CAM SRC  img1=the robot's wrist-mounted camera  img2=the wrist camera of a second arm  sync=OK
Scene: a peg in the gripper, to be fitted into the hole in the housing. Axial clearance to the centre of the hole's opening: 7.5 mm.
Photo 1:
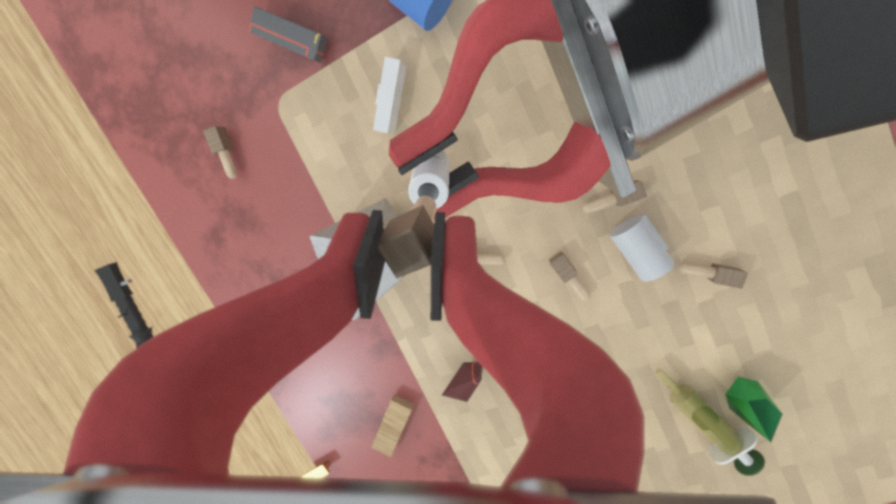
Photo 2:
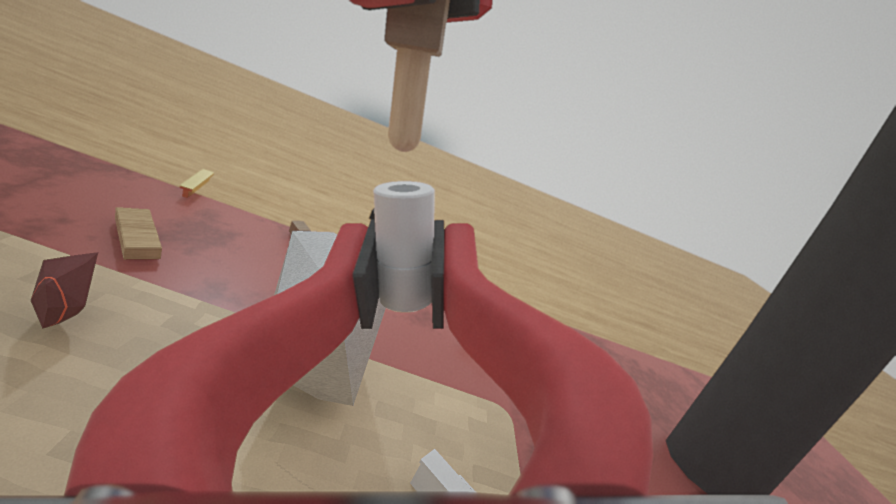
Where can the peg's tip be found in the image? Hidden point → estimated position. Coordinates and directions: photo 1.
(427, 203)
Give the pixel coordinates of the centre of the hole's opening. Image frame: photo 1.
(428, 192)
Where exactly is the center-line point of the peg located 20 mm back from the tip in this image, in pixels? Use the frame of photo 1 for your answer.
(414, 230)
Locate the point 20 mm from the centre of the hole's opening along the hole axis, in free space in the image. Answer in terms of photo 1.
(424, 223)
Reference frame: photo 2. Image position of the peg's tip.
(402, 151)
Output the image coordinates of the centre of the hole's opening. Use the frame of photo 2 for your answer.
(404, 188)
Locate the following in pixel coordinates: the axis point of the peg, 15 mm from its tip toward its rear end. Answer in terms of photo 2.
(412, 70)
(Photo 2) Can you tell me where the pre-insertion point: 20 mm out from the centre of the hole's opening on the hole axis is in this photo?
(401, 83)
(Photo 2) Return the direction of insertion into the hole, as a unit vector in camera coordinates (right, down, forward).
[-0.02, 0.92, 0.39]
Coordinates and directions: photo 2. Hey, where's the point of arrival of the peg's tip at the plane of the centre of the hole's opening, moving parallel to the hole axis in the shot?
(403, 188)
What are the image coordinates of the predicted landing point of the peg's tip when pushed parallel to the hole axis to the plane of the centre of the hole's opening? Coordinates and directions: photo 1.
(428, 192)
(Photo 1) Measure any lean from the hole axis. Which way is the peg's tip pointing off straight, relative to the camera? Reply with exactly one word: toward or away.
away
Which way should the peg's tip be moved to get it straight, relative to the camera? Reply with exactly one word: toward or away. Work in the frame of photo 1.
toward
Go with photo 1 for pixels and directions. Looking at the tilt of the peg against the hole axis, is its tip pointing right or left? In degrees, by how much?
6.3° right
